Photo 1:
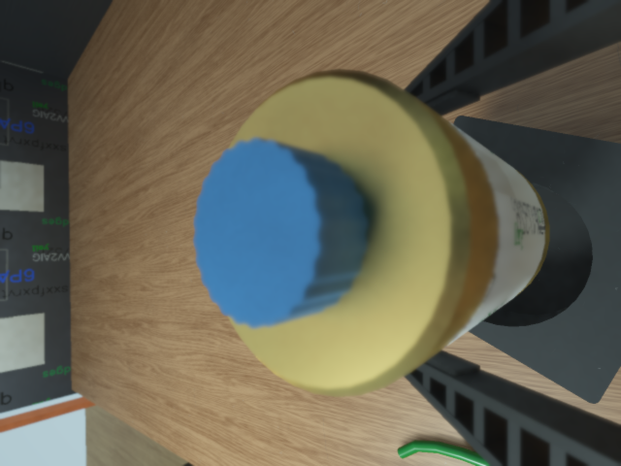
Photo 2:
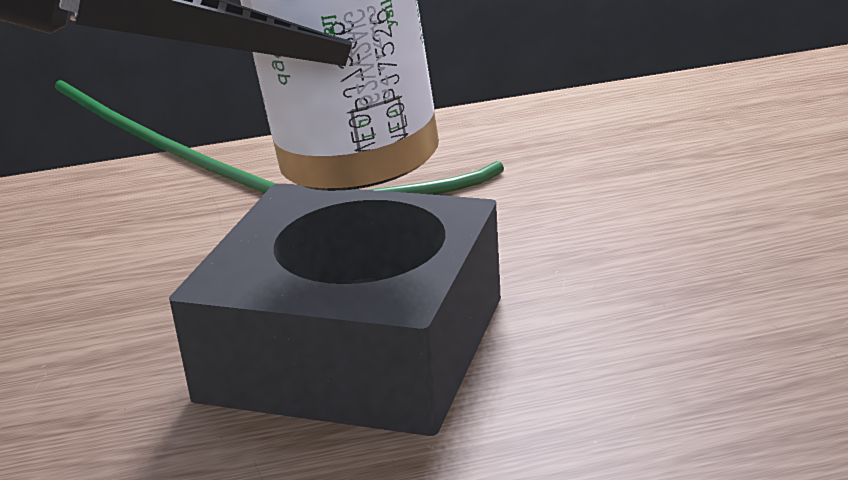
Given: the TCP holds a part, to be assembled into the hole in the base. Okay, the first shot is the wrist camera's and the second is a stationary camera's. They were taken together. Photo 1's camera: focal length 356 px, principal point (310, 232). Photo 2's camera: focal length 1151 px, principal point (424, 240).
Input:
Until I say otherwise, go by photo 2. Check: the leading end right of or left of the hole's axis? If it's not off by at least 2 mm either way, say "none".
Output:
right

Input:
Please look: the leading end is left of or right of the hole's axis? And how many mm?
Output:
right, 3.6 mm

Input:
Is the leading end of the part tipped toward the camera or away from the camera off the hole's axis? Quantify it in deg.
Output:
toward, 1°

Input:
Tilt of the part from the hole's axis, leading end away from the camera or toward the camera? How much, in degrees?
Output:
toward, 1°

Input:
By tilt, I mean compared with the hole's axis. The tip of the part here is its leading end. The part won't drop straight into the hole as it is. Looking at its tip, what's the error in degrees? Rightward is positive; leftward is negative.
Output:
+4°

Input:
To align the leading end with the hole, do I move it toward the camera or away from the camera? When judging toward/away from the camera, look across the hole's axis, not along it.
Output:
away

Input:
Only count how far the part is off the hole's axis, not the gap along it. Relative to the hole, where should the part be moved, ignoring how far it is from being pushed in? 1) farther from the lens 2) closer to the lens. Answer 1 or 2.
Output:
1

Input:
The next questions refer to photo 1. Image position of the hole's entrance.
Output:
(500, 252)

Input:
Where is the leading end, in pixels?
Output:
(459, 232)

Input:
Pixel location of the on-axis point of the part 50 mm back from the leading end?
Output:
(403, 232)

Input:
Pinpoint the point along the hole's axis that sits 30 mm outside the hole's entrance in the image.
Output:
(476, 253)

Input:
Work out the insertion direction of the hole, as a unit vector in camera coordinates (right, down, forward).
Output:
[0.69, 0.02, 0.72]

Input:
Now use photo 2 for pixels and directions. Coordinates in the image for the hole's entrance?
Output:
(359, 239)

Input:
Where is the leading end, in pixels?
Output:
(359, 156)

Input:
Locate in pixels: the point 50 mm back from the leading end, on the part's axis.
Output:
(334, 24)

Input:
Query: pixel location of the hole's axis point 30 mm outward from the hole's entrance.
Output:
(351, 168)

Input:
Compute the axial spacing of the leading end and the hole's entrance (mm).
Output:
38.1 mm

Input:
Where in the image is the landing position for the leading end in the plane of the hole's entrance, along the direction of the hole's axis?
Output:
(369, 248)

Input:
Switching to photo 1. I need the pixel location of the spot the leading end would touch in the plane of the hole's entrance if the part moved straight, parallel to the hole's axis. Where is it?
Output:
(491, 234)
